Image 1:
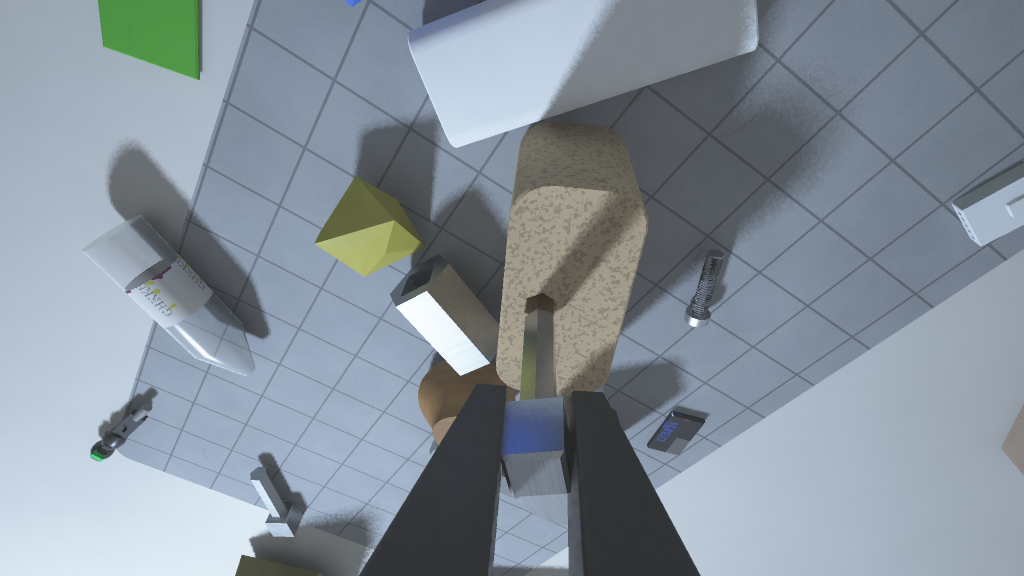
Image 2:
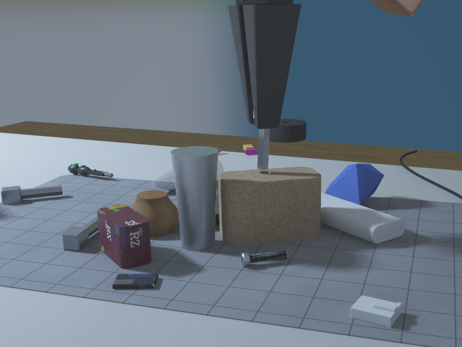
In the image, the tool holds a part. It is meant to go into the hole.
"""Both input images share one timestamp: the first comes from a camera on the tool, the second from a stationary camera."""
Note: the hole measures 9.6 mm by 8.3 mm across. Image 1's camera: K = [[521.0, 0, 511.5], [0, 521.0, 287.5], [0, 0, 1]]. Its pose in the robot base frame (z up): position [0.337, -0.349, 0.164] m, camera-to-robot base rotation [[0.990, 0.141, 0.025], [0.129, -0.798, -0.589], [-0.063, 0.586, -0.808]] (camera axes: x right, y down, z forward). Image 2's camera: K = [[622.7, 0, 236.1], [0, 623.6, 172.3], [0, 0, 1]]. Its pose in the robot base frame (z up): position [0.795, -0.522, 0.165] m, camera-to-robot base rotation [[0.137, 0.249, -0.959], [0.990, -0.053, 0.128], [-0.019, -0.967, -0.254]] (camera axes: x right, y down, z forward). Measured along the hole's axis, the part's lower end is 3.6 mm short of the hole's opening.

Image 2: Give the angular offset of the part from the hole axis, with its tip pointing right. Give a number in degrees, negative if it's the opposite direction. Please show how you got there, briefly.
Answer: Tip at x=262, y=168
20 mm back along its center line: x=263, y=141
If it were straight, that would be at x=262, y=141
The difference has a component of 1.4 px right
At about 1.35 px/mm, that's 1.4 / 1.35 = 1.0 mm
Its tail end leans asin(1.0 / 20) = 3° that way, so its tip points left
Answer: -3
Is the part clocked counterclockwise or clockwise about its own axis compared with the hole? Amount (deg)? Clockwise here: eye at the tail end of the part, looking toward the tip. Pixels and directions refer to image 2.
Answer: 15° counterclockwise
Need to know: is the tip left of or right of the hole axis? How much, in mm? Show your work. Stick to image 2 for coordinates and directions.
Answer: Tip at x=262, y=168, hole at x=265, y=172
Gap along the axis ≈ 3.6 mm
Pushed straight in, it lands at x=262, y=172
Its miss has a component of 3.2 px left
Scale that way ≈ 1.33 px/mm
Offset = 3.2 / 1.33 = 2.4 mm
Answer: 2.4 mm left
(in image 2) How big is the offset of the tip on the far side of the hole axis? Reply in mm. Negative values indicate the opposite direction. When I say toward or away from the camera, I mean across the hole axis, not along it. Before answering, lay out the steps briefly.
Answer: Image 2: tip at x=262, y=168, hole at x=265, y=172
Image 1: tip at x=540, y=321, hole at x=540, y=306
Let g be the gap along the axis, d the offset away from image 2's camera, and s the offset to the right in image 2
s ≈ -2.4 mm
In image 2 it looks 3.2 mm out along the axis: 0.97 g + 0.25 d = 3.2
In image 1 it looks 0.0 mm across the axis (right is positive): -0.95 d + 0.31 s = 0.0
Solving: g = 3.5 mm, d = -0.8 mm
Answer: -0.8
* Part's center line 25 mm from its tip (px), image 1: x=538, y=382
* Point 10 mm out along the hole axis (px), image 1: x=539, y=329
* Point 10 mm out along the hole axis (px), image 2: x=265, y=159
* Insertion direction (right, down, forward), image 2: [0.02, 0.97, 0.25]
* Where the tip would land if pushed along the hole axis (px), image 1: x=540, y=313
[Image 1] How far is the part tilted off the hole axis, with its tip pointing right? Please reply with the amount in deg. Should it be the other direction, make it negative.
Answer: 0
